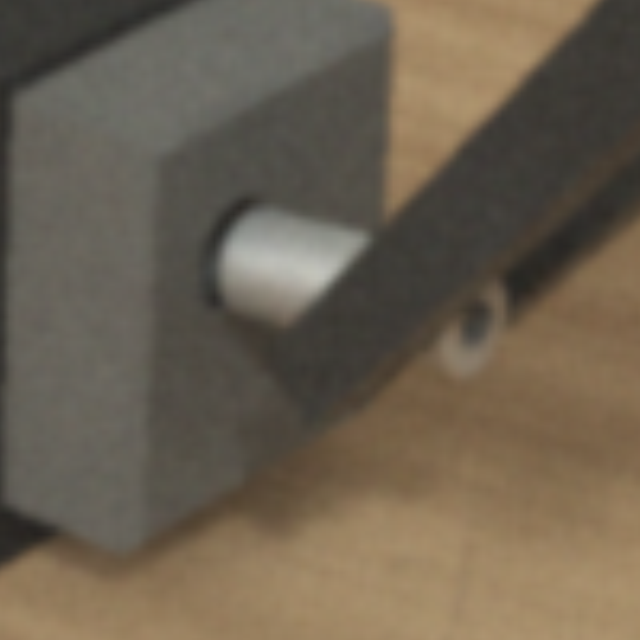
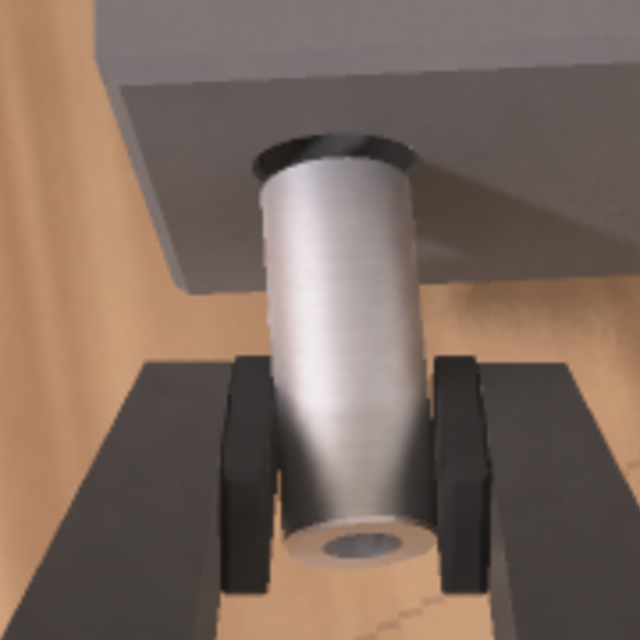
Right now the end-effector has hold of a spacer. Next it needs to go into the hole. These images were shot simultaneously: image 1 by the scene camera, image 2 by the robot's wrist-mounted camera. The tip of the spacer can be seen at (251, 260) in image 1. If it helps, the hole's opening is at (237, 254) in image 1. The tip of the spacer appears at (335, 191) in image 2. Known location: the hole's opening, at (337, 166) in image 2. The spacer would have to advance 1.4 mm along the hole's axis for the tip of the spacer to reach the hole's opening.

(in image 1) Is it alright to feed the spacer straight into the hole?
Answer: No. Tilt the spacer's back end 5° toward the bottom of the picture, pivoting on its tip. Then push it straight in.
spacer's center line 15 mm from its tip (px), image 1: (419, 307)
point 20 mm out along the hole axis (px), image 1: (454, 340)
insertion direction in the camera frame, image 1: [-0.76, -0.31, 0.57]
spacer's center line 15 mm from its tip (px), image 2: (355, 453)
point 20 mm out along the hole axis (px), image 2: (348, 527)
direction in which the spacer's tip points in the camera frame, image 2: [-0.08, -0.90, 0.43]
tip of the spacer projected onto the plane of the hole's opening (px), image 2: (335, 166)
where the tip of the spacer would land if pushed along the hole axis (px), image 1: (236, 254)
